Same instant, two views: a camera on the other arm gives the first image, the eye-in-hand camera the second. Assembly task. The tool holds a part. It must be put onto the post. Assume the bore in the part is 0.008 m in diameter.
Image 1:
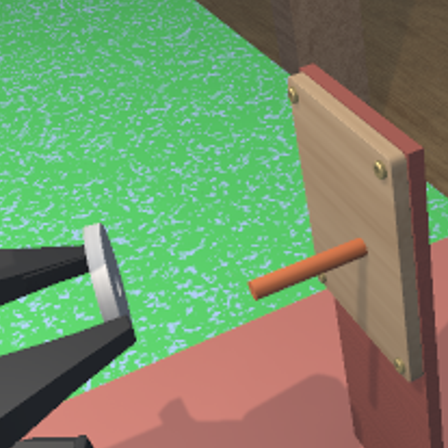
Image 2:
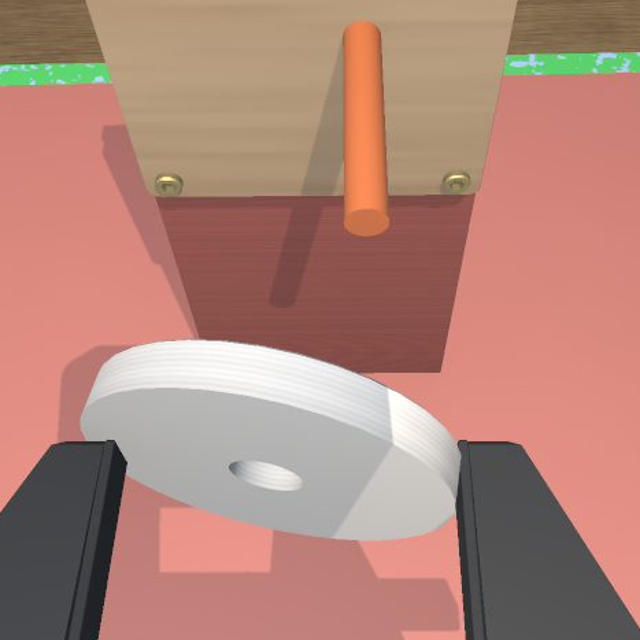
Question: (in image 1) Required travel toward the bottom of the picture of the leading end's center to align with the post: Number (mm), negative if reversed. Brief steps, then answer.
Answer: Leading end at [117, 284], post at [252, 291]
Gap along the axis ≈ 38.4 mm
Pushed straight on, it lands at [232, 240]
Its miss has a component of 54.0 px toward the top of the picture
Scale that way ≈ 3.09 px/mm
Offset = 54.0 / 3.09 = 17.5 mm
=> 17.5
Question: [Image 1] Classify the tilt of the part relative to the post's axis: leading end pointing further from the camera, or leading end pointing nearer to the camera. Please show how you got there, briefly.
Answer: If it were straight, the part would be seen about 85° from end-on
It's seen about 95° from end-on
Its tail end leans 95 - 85 = 10° further from the camera, so its leading end points nearer to the camera
=> Nearer
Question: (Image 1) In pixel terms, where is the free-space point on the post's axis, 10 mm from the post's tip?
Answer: [223, 302]
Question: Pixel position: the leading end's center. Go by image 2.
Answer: [277, 431]
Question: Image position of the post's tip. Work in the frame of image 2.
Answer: [366, 222]
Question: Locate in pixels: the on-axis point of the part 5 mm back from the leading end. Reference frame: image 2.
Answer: [266, 475]
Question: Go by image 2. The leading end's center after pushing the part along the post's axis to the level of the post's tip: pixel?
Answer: [289, 160]
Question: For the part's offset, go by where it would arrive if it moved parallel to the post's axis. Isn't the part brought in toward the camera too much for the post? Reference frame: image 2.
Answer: Yes
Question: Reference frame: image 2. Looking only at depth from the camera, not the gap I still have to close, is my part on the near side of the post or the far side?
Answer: It's on the near side.
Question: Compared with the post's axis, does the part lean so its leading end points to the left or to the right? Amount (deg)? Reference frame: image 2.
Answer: Right, 12°
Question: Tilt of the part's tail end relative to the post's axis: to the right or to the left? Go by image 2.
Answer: Left
